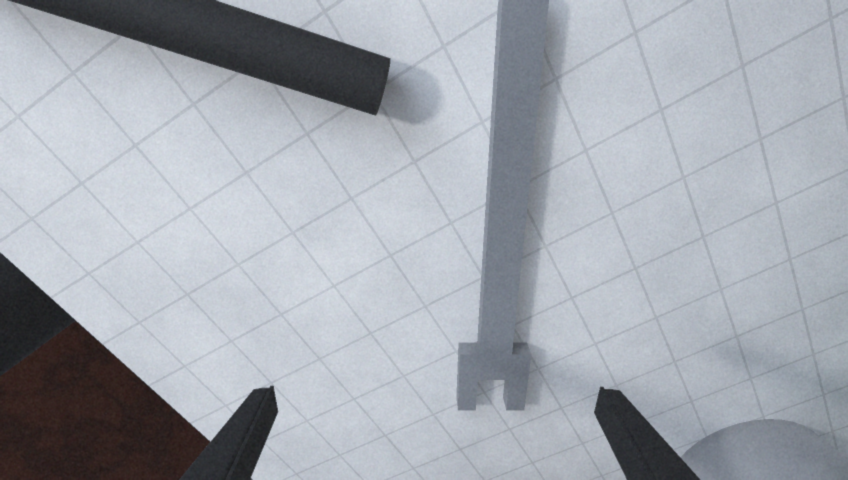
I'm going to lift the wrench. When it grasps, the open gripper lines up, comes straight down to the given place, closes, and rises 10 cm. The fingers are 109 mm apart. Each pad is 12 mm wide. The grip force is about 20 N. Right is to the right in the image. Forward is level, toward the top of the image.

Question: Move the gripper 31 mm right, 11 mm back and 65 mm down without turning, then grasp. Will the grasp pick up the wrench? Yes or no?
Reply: No
